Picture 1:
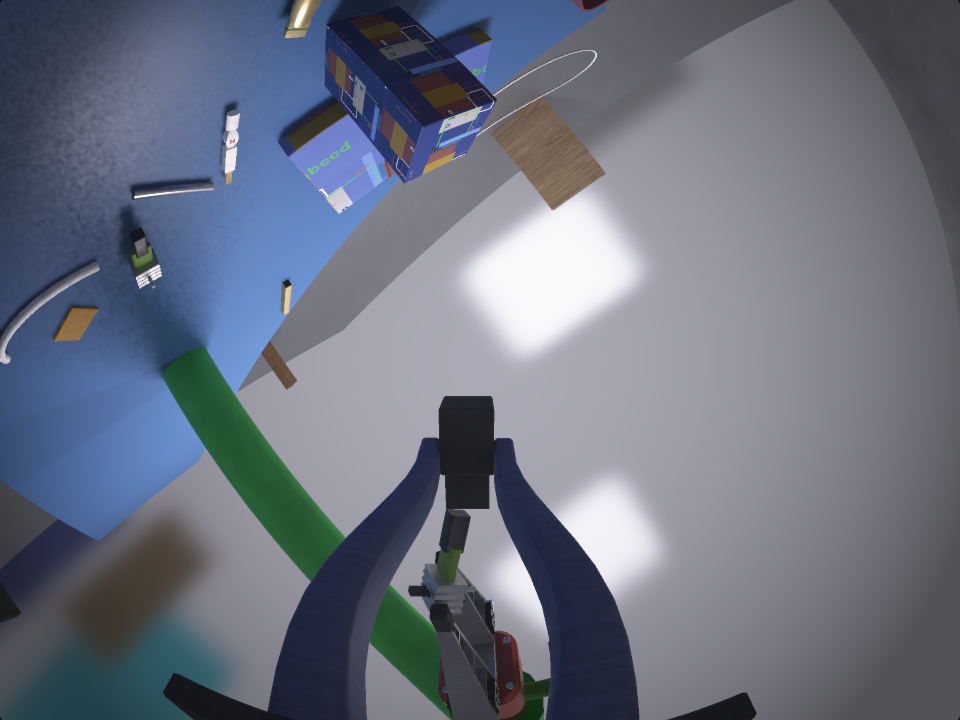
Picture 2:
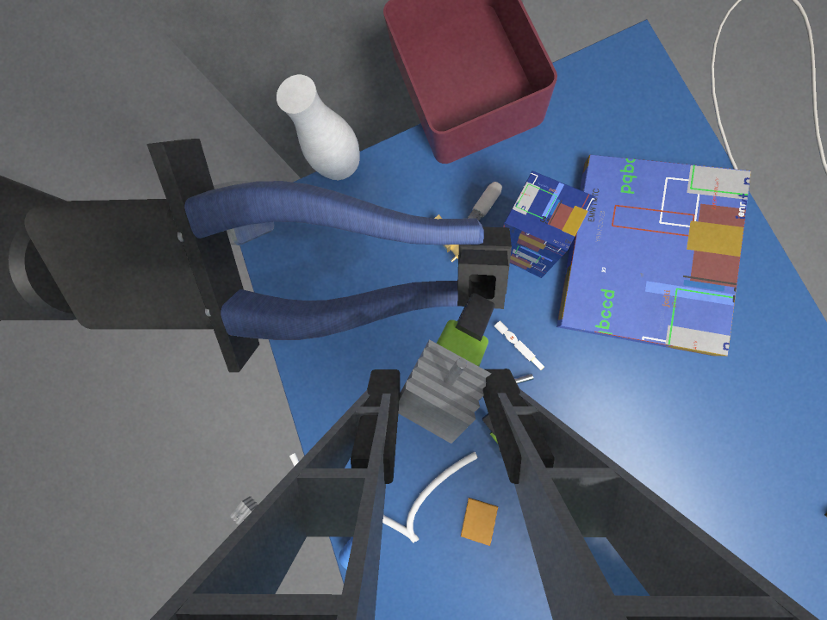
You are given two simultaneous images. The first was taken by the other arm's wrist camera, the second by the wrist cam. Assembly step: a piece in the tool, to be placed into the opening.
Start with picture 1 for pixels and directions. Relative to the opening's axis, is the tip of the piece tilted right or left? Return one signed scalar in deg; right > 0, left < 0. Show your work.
Tip at [458, 512]
30 mm back along its center line: [446, 572]
If it were straight, that would be at [460, 565]
The difference has a component of 13.7 px left
At about 2.2 px/mm, that's 13.7 / 2.2 = 6.2 mm
Its back end leans asin(6.2 / 30) = 12° that way, so its tip points right
So: 12
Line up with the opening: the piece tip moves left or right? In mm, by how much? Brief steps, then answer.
Tip at [458, 512], opening at [468, 498]
Gap along the axis ≈ 6.9 mm
Pushed straight in, it lands at [458, 499]
Its miss has a component of 10.2 px left
Scale that way ≈ 2.37 px/mm
Offset = 10.2 / 2.37 = 4.3 mm
So: 4.3 mm right
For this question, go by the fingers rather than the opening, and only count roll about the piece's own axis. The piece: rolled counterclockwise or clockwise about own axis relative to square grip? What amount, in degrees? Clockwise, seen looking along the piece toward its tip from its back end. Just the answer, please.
18° clockwise
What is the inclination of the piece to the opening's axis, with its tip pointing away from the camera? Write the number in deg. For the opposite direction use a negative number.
13
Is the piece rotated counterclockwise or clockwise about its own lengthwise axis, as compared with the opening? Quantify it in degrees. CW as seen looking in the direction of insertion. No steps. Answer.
23° clockwise
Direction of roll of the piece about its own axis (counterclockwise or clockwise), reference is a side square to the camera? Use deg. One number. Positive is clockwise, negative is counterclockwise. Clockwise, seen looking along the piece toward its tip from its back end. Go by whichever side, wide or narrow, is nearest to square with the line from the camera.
24
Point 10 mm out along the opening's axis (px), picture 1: [468, 518]
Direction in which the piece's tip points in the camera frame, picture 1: [0.20, -0.98, 0.09]
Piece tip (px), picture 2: [479, 305]
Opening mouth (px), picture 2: [481, 286]
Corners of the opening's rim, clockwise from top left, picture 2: [469, 274], [496, 275], [494, 299], [467, 297]
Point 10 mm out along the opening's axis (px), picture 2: [480, 299]
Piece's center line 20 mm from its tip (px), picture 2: [462, 343]
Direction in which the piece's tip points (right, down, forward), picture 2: [0.40, -0.62, 0.67]
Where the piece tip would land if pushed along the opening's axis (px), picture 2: [480, 297]
